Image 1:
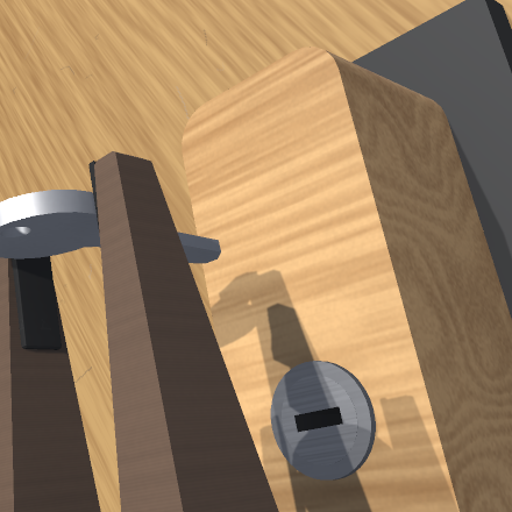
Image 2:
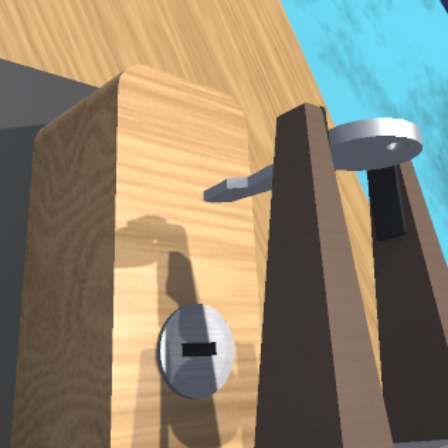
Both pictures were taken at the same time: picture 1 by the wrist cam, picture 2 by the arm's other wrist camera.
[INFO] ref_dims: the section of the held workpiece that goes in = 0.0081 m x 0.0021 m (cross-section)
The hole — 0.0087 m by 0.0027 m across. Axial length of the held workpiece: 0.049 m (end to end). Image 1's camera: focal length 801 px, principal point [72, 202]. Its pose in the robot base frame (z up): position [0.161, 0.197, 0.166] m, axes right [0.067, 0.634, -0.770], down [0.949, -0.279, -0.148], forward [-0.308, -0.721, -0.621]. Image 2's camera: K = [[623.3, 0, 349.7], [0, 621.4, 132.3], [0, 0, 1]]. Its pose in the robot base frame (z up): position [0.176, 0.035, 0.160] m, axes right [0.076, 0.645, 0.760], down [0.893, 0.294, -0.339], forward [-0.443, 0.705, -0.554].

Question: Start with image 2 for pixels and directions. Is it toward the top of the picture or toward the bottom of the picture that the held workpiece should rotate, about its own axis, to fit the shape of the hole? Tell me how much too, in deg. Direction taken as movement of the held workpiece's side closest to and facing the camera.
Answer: 1 degree up

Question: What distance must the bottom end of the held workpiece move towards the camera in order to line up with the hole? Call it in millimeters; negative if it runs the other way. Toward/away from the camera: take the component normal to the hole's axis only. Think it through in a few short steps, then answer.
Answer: Image 2: tip at [207, 197], hole at [199, 349]
Image 1: tip at [210, 255], hole at [318, 419]
Let g be the gap along the axis, d the offset away from image 2's camera, and s the offset downward in image 2
s ≈ -29.1 mm
In image 2 it looks 6.0 mm out along the axis: 0.62 g + 0.78 d + 0.13 s = 6.0
In image 1 it looks 14.6 mm out along the axis: 0.56 g - 0.75 d - 0.36 s = 14.6
Solving: g = 11.7 mm, d = 3.2 mm
So: 3.2

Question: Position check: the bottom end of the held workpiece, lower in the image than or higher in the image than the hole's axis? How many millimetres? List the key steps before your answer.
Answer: Tip at [207, 197], hole at [199, 349]
Gap along the axis ≈ 12.0 mm
Pushed straight in, it lands at [172, 212]
Its miss has a component of 138.3 px toward the top of the picture
Scale that way ≈ 4.75 px/mm
Offset = 138.3 / 4.75 = 29.1 mm
So: 29.1 mm higher

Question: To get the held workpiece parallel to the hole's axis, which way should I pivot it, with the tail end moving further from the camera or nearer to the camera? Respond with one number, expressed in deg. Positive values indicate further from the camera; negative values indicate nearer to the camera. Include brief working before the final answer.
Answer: Tip at [207, 197]
30 mm back along its center line: [325, 160]
If it were straight, that would be at [313, 150]
The difference has a component of 9.1 px further from the camera
At about 3.39 px/mm, that's 9.1 / 3.39 = 2.7 mm
Its tail end leans asin(2.7 / 30) = 5° that way, so its tip points nearer to the camera
So: -5

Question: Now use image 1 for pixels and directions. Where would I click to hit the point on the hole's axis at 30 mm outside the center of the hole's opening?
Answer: [193, 424]

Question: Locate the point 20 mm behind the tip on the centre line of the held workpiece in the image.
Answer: [136, 242]

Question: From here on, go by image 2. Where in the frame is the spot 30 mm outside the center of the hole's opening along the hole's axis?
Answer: [303, 325]

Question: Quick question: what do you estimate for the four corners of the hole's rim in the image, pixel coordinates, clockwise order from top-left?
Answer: [181, 343], [215, 342], [216, 355], [181, 357]

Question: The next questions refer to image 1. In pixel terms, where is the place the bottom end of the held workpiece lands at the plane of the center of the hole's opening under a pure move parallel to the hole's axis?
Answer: [254, 262]

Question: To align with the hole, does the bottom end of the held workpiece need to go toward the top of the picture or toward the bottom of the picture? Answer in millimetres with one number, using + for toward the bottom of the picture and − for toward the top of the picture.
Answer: 25.7

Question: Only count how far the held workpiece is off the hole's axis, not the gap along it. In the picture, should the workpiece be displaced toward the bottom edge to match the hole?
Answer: Yes
